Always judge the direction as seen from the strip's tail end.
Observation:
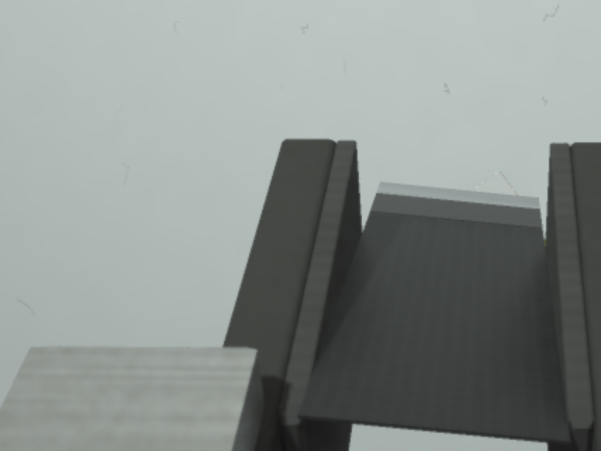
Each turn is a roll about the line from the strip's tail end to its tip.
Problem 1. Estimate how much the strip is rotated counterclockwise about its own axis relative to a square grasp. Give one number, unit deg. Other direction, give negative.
-5
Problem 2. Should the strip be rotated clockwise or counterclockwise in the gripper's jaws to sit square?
counterclockwise
